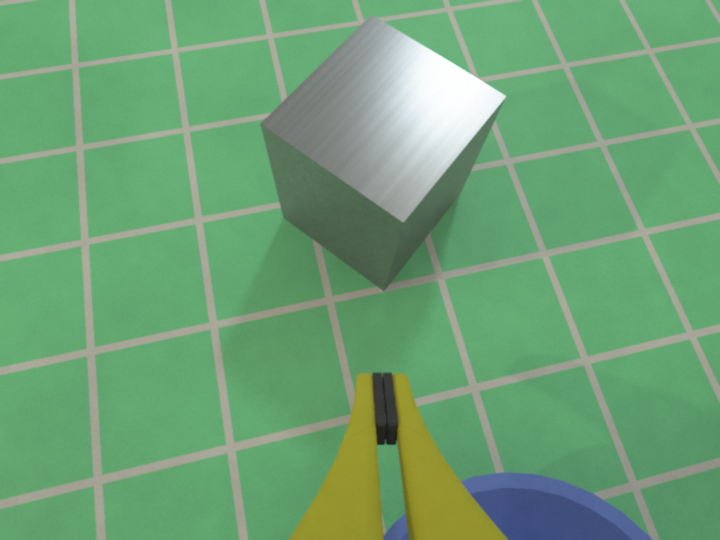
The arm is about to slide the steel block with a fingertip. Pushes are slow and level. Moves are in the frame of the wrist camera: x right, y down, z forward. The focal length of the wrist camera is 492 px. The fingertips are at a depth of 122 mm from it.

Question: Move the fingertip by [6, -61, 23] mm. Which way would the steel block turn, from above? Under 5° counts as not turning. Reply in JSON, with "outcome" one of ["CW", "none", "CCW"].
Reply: {"outcome": "CCW"}

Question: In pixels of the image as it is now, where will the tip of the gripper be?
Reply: [400, 155]

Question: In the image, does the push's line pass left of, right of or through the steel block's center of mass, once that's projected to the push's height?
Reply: Right of it
